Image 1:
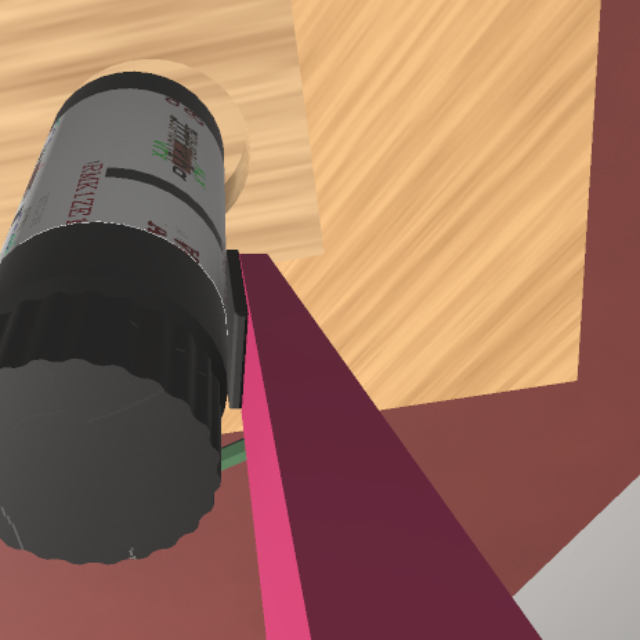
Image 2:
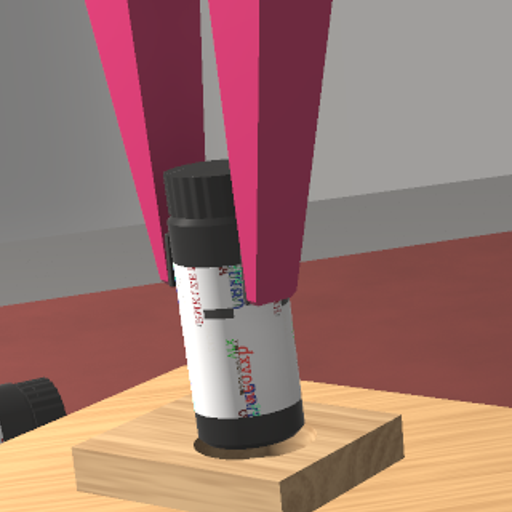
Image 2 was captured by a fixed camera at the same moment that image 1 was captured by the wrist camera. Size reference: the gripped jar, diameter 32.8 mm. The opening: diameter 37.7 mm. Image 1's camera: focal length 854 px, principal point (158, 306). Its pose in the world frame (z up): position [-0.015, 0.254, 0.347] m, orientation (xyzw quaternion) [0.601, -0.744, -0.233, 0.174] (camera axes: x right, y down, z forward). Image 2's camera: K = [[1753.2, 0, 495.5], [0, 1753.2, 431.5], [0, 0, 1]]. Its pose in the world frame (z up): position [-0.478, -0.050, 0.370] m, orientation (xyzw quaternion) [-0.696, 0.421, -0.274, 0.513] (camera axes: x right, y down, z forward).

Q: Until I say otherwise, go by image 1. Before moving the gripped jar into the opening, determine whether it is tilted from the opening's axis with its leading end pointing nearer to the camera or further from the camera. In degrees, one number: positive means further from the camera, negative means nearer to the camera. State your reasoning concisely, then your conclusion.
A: If it were straight, the gripped jar would be seen about 24° from end-on
It's seen about 25° from end-on
Its rear end leans 25 - 24 = 1° further from the camera, so its leading end points nearer to the camera
Answer: -1
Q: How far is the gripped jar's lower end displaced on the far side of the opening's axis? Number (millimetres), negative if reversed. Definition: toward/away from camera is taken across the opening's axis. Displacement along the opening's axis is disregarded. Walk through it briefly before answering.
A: Image 1: leading end at (136, 153), opening at (151, 157)
Image 2: leading end at (252, 434), opening at (255, 439)
Let g be the gap along the axis, d the offset away from image 1's camera, and s the offset to the right in image 1
s ≈ -2.8 mm
In image 1 it looks -0.6 mm out along the axis: 0.41 g + 0.91 d + 0.02 s = -0.6
In image 2 it looks 1.6 mm out along the axis: 0.95 g - 0.17 d - 0.27 s = 1.6
Solving: g = 0.7 mm, d = -0.9 mm
Answer: -0.9
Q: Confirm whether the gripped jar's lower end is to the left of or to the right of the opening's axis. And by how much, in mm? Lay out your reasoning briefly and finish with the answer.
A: Leading end at (136, 153), opening at (151, 157)
Gap along the axis ≈ 0.7 mm
Pushed straight in, it lands at (136, 151)
Its miss has a component of 14.9 px to the left
Scale that way ≈ 5.3 px/mm
Offset = 14.9 / 5.3 = 2.8 mm
Answer: 2.8 mm left
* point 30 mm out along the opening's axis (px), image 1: (145, 234)
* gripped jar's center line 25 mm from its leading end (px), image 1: (124, 216)
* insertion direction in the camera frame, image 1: [0.02, -0.56, 0.83]
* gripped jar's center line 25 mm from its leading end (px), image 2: (241, 356)
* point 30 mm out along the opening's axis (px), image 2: (246, 344)
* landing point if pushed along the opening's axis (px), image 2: (252, 436)
